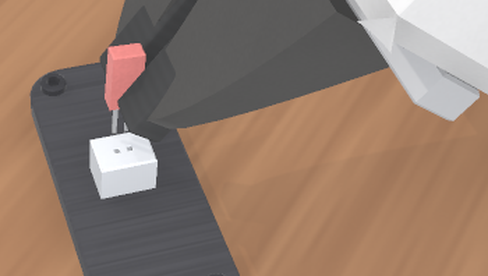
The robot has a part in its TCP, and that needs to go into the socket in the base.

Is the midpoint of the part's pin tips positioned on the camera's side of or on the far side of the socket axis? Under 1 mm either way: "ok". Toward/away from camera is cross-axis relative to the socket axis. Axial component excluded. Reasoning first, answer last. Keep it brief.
Lower end at (120, 130), socket at (123, 149)
Gap along the axis ≈ 1.7 mm
Pushed straight in, it lands at (119, 136)
Its miss has a component of 12.6 px away from the camera
Scale that way ≈ 3.83 px/mm
Offset = 12.6 / 3.83 = 3.3 mm
Answer: far side
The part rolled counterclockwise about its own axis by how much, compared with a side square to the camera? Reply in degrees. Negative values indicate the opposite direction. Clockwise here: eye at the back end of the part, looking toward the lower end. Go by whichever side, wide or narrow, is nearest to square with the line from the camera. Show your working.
Across its lower end, its midline runs from (111, 132) to (128, 129)
Square to the camera, that would run from (111, 129) to (128, 131)
So it's rolled about 20° counterclockwise
Answer: 20
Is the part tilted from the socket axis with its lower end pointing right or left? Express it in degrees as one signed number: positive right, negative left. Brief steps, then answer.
Lower end at (120, 130)
20 mm back along its center line: (127, 52)
If it were straight, that would be at (122, 55)
The difference has a component of 4.0 px right
At about 5.56 px/mm, that's 4.0 / 5.56 = 0.7 mm
Its back end leans asin(0.7 / 20) = 2° that way, so its lower end points left
Answer: -2
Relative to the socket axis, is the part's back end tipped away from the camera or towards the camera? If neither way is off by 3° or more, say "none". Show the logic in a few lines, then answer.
If it were straight, the part would be seen about 43° from end-on
It's seen about 45° from end-on
Its back end leans 45 - 43 = 2° away from the camera, so its lower end points towards the camera
Answer: none
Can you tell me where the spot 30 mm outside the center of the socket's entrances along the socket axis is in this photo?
(128, 33)
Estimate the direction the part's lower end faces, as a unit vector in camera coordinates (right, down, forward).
[-0.09, 0.66, 0.75]
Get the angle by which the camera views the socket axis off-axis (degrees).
42
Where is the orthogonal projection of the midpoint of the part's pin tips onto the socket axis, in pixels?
(123, 143)
